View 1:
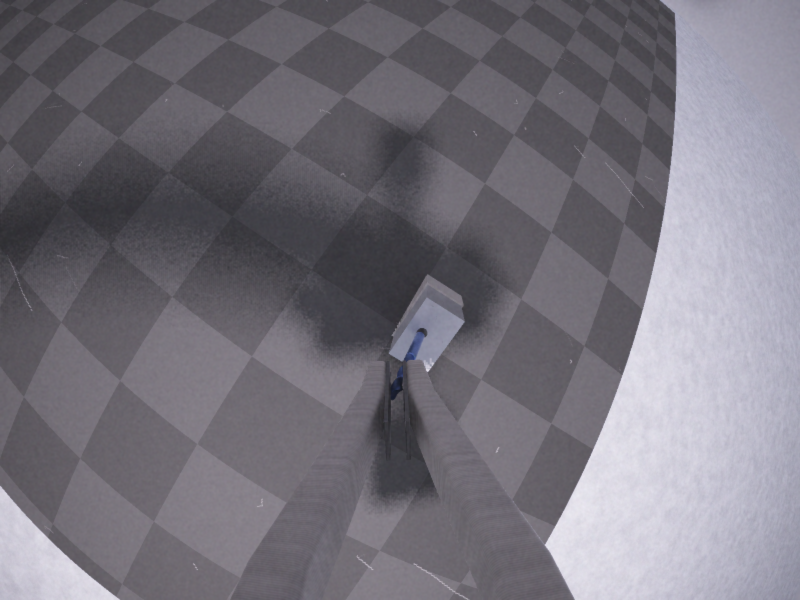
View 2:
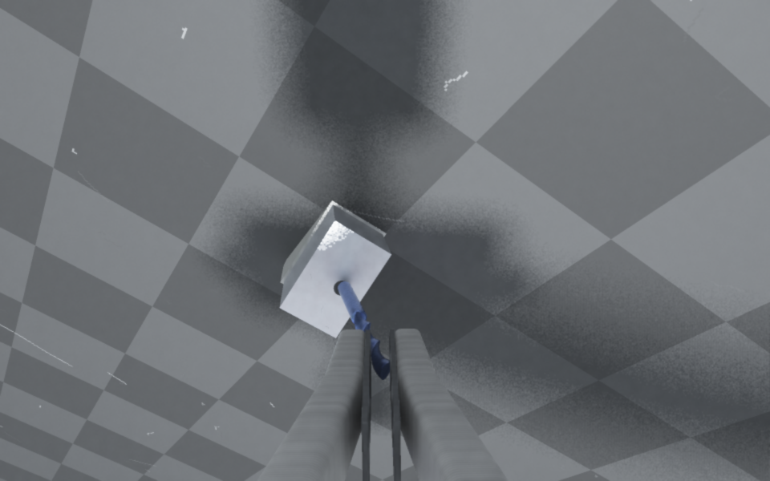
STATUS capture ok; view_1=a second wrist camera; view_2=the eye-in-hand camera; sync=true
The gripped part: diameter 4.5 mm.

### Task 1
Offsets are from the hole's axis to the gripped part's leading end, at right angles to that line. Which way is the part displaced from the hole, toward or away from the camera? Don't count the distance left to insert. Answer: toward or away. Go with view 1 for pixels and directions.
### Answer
away

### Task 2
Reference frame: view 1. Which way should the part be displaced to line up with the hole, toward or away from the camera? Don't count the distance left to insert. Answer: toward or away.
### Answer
toward

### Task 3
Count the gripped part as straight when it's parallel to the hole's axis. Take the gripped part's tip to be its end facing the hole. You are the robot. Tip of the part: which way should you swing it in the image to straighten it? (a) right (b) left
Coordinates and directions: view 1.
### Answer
b

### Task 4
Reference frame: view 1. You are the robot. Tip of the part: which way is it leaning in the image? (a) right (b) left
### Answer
a

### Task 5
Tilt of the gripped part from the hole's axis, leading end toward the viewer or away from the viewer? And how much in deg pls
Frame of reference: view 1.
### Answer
1° toward
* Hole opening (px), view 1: (422,333)
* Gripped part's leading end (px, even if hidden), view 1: (420,335)
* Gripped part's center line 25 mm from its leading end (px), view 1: (410,357)
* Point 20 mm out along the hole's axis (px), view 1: (420,349)
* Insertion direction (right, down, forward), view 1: [0.09, -0.27, 0.96]
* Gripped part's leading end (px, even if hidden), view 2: (344,287)
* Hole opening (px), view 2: (341,288)
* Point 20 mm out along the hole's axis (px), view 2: (344,312)
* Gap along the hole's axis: 1.6 mm
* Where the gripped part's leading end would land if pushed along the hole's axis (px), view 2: (344,285)
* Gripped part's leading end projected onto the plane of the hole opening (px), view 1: (420,334)
